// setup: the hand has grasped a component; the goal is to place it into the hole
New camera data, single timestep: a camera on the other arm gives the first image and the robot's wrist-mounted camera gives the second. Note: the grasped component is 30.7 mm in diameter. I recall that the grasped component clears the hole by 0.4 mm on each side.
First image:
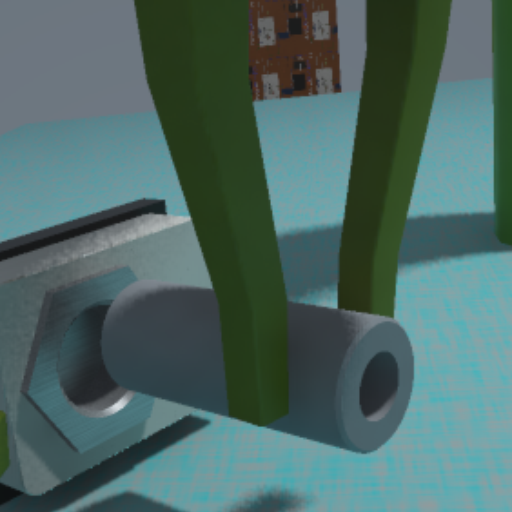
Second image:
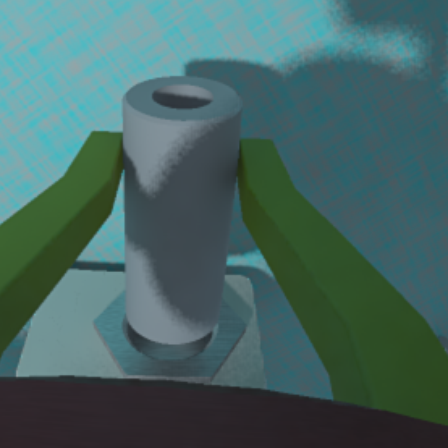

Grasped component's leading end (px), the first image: [143, 335]
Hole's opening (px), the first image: [104, 359]
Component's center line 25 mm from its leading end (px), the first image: [211, 350]
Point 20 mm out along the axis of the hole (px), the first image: [153, 371]
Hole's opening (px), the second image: [170, 324]
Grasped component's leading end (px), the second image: [172, 309]
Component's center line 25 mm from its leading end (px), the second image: [176, 251]
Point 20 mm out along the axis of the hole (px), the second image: [172, 285]
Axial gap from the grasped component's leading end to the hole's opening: 18.7 mm
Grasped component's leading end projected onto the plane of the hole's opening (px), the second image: [170, 345]
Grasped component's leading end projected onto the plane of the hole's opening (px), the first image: [98, 325]
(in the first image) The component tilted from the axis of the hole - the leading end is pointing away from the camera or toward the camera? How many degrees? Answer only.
0°
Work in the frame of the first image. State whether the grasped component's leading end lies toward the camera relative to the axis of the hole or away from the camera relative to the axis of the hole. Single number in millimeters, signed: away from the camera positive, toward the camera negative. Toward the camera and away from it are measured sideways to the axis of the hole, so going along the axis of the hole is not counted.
-5.3
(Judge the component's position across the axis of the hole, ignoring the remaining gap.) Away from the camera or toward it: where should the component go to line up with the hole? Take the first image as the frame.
Away from it
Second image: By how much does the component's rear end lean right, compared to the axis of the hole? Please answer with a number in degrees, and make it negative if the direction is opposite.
0
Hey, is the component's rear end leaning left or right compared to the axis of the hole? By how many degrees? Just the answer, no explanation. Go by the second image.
0°
